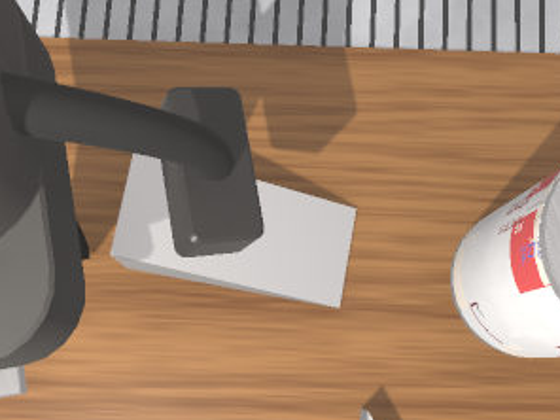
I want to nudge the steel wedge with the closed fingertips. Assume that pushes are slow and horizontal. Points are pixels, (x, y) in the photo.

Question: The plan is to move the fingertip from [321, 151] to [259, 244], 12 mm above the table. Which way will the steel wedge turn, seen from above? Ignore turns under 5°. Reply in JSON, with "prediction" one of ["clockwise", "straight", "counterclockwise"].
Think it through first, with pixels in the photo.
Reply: In the photo, it goes mostly down.
The center of mass is at [210, 227].
The push's line passes right of the center of mass.
Pushing down, right of the center of mass, turns it clockwise.
Answer: {"prediction": "clockwise"}
